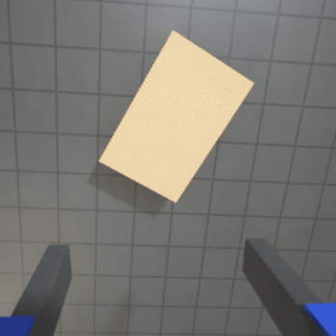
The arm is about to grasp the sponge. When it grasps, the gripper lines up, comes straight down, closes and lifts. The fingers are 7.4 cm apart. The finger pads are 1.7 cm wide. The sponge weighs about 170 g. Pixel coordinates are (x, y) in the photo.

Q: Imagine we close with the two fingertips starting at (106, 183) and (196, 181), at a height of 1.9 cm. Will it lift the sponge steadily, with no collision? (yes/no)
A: no
